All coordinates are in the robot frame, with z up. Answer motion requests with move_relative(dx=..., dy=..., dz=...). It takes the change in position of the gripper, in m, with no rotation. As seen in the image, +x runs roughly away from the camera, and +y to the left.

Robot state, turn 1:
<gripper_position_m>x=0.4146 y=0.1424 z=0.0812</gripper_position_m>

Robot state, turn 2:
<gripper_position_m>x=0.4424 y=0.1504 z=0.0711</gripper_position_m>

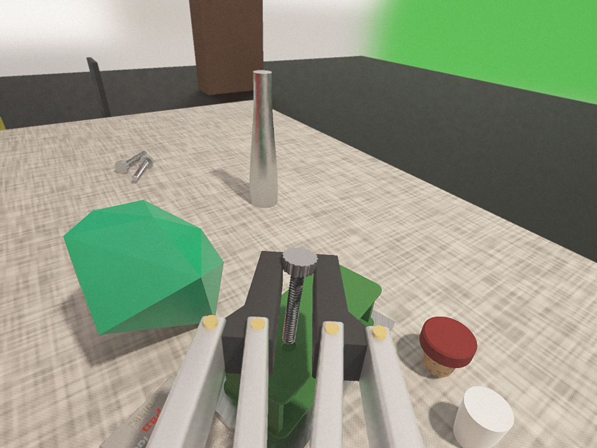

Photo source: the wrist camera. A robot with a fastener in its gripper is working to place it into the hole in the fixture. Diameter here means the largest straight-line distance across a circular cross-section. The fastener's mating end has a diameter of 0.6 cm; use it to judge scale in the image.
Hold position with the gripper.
move_relative(dx=0.0000, dy=0.0000, dz=0.0000)
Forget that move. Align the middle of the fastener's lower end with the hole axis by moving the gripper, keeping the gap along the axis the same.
move_relative(dx=-0.0001, dy=-0.0002, dz=0.0000)
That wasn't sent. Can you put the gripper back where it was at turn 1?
move_relative(dx=-0.0278, dy=-0.0080, dz=0.0101)
